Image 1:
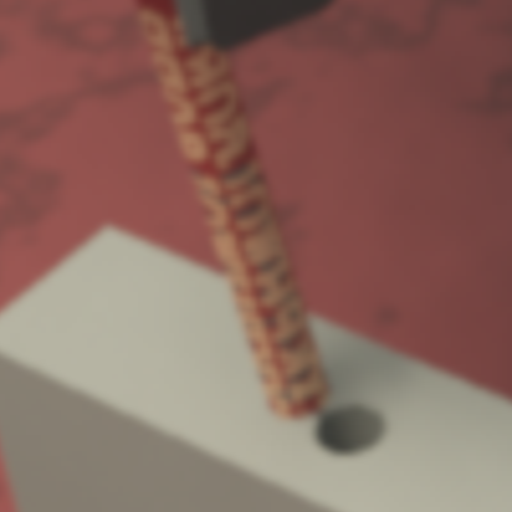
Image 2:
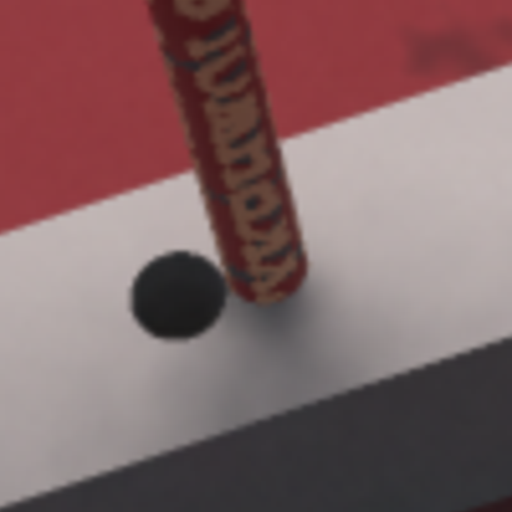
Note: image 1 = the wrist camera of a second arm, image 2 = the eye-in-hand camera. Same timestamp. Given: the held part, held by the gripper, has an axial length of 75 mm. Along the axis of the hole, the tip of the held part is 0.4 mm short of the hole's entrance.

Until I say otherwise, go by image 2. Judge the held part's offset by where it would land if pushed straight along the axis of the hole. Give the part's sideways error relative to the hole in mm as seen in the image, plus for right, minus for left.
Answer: +6 mm
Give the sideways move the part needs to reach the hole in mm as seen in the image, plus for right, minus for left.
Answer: -6 mm
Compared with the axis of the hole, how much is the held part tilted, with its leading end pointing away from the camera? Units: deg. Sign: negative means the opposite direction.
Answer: -6
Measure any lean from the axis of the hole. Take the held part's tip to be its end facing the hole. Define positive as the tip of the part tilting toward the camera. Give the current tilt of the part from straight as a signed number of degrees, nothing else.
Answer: 6
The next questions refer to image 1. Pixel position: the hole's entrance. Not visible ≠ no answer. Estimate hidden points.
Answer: (350, 430)
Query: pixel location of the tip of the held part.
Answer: (300, 399)
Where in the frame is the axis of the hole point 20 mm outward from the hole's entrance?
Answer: (320, 259)
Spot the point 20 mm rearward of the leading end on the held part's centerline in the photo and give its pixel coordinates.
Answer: (249, 241)
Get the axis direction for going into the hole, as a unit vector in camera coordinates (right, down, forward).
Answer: [0.06, 0.78, 0.62]
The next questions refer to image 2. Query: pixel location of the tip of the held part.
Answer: (267, 270)
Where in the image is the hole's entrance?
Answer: (178, 295)
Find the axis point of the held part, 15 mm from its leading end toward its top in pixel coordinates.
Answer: (233, 143)
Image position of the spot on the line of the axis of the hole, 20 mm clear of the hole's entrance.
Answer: (127, 155)
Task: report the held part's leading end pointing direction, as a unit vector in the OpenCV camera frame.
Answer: [0.18, 0.64, 0.74]
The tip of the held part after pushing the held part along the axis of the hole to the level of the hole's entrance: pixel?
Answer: (267, 272)
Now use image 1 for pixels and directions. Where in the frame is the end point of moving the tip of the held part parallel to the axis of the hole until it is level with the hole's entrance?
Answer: (300, 403)
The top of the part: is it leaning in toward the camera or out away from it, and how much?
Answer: In toward the camera, 3 degrees
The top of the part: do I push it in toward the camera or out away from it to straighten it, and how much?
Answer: Out away from the camera, 3 degrees
